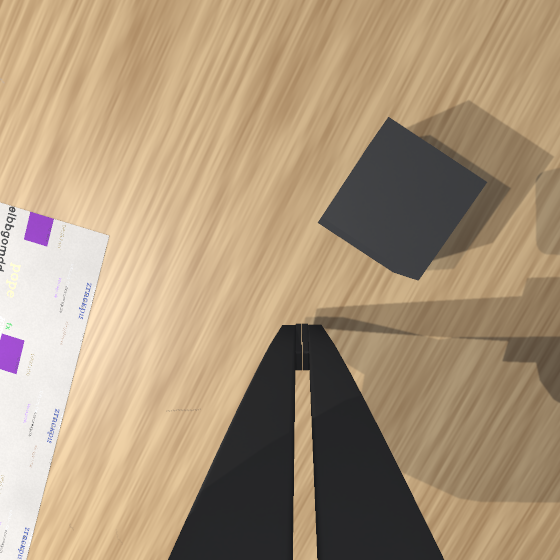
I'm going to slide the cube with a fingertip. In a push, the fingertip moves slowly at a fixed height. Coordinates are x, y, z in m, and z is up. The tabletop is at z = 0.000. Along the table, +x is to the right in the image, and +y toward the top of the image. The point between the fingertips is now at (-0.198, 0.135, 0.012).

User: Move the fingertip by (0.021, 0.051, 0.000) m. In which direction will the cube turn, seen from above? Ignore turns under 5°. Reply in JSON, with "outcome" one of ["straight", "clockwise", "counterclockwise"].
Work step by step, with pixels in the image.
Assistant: The push goes from (301, 331) to (360, 194).
In the image, it goes mostly up.
The center of mass is at (391, 205). Projected to the push's height, it's at (387, 206).
The push's line passes left of the center of mass.
Pushing up, left of the center of mass, turns it clockwise.
Answer: {"outcome": "clockwise"}

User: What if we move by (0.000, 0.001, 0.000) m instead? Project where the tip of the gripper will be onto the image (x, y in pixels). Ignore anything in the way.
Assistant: (301, 329)

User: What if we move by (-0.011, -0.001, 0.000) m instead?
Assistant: (274, 333)

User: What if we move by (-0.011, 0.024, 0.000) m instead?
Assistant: (273, 268)

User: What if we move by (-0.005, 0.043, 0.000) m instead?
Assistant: (290, 217)

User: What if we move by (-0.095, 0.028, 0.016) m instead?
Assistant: (29, 258)

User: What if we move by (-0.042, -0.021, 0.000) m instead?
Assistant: (193, 383)
